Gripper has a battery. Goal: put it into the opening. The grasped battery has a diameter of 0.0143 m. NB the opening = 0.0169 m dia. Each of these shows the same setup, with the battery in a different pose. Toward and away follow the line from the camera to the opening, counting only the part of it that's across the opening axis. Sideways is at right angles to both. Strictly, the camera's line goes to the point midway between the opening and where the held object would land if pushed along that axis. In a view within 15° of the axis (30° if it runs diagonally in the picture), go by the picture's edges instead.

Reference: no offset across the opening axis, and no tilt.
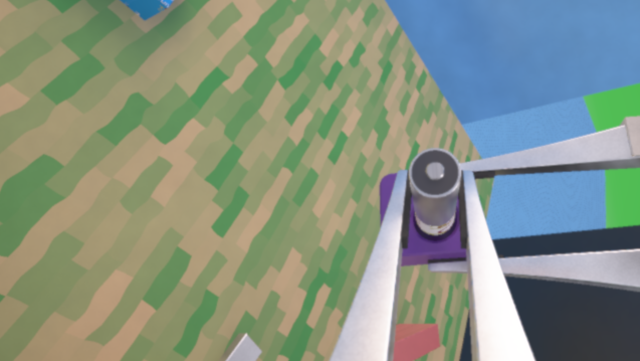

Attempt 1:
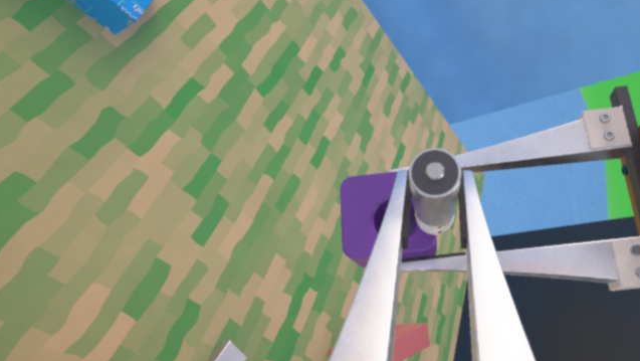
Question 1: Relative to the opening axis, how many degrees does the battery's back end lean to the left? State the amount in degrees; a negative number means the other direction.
-1

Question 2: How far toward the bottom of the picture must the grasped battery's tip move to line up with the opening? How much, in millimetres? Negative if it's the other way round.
-0.4

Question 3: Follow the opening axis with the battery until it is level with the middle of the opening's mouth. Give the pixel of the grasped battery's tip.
(435, 219)

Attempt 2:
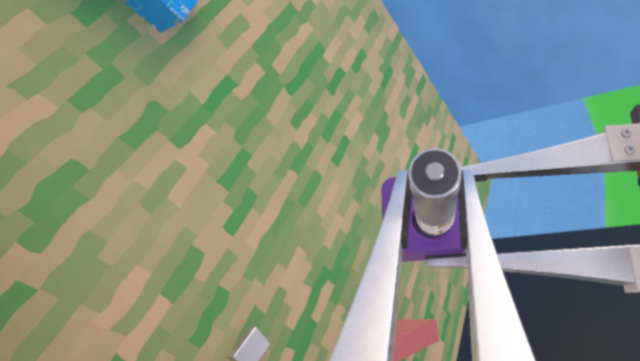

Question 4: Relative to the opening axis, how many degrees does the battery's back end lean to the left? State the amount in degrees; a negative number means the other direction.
0

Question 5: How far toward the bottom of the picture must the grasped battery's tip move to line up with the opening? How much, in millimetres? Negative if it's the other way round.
-4.2

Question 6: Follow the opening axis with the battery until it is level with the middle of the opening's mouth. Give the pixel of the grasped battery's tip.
(435, 228)

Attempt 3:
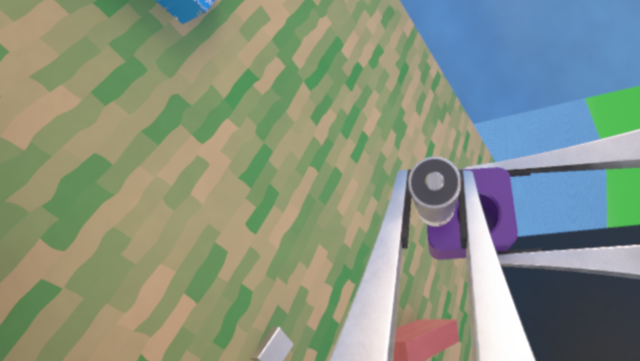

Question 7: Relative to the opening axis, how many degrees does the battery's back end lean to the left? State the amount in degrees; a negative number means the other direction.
0

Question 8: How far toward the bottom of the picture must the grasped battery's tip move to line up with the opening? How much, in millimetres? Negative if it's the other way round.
-0.5

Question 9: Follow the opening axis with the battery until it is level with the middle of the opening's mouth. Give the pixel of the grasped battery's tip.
(435, 214)

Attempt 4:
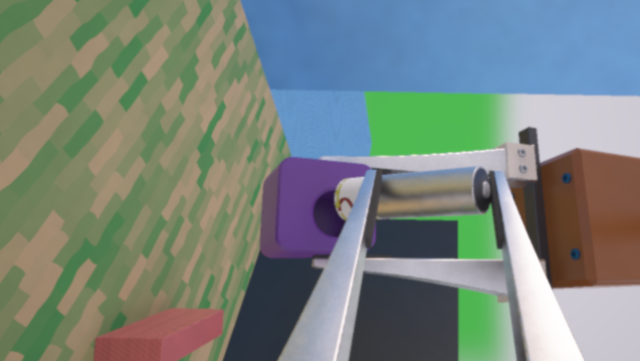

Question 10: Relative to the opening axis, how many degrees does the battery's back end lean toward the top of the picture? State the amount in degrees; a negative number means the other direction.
-19

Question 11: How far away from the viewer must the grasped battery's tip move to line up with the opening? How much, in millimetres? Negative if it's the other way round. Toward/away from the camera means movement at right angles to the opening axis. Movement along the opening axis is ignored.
-1.7

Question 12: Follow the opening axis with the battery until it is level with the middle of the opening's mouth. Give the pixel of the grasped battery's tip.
(338, 204)

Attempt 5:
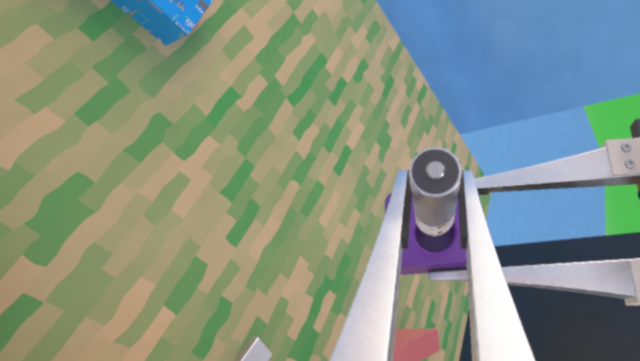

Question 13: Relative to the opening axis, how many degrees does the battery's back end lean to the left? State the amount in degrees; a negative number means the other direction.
0

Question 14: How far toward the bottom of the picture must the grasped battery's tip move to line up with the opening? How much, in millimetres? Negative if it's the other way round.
0.0

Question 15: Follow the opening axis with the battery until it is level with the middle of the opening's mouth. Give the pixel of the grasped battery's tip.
(434, 232)

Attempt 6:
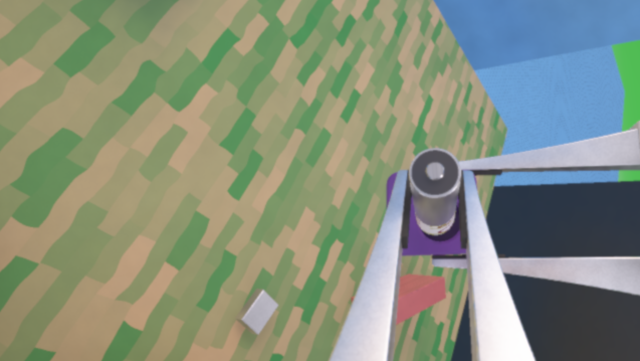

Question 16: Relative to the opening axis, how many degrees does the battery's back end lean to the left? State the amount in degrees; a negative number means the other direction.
-1

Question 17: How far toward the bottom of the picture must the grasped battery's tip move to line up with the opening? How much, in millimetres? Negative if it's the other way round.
+0.7

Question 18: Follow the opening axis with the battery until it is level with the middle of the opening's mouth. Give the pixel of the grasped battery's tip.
(435, 217)

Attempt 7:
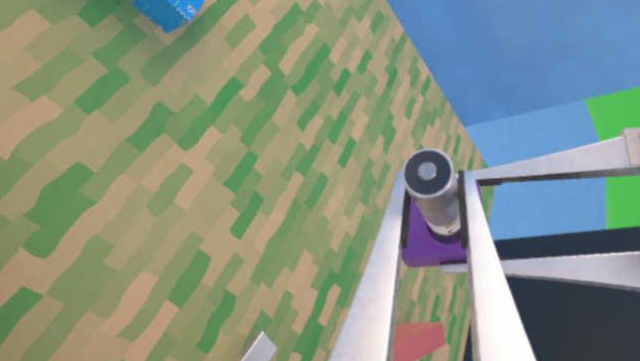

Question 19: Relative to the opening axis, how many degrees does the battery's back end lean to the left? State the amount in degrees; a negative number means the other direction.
+7

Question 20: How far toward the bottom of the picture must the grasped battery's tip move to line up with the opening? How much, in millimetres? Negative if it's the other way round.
-1.4

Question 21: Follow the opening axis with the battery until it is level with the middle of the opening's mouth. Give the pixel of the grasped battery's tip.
(445, 226)
